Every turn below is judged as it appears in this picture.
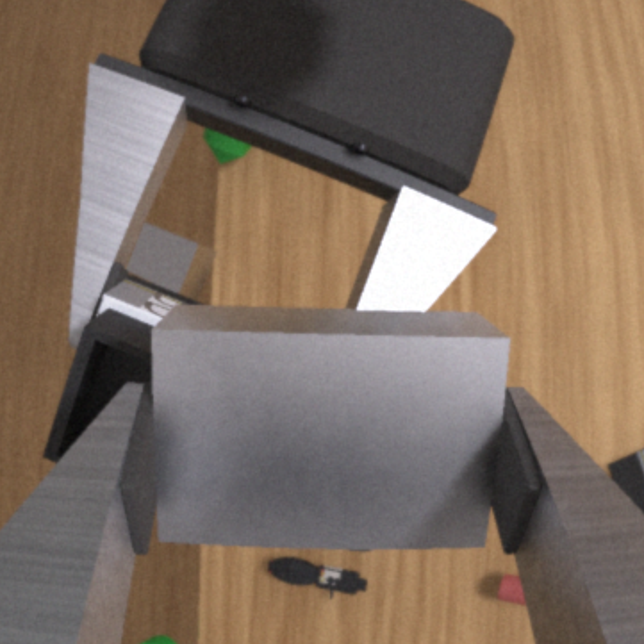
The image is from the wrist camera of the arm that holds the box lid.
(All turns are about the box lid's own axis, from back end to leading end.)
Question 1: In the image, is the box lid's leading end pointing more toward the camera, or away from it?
away
